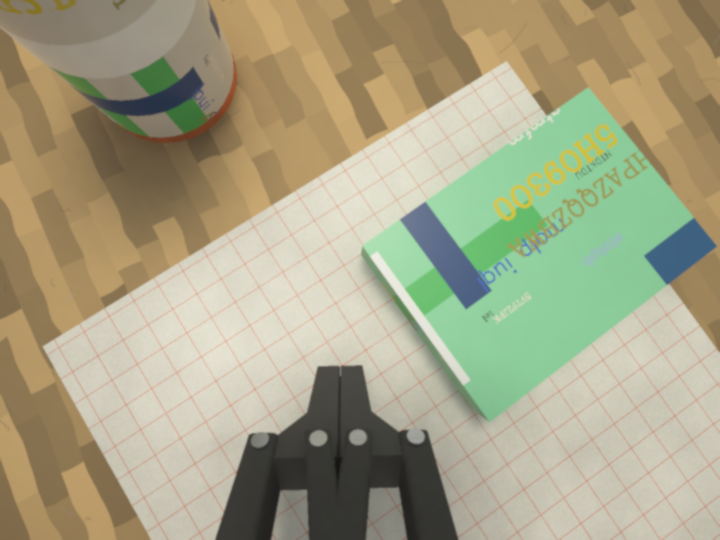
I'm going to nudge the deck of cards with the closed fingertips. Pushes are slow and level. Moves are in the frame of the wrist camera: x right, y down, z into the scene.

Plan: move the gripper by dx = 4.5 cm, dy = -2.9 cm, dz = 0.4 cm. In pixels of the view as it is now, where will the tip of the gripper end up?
[471, 294]

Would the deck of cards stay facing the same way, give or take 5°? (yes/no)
yes

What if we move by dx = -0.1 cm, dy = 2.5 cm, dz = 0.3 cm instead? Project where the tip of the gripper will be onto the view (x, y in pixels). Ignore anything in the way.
[337, 453]
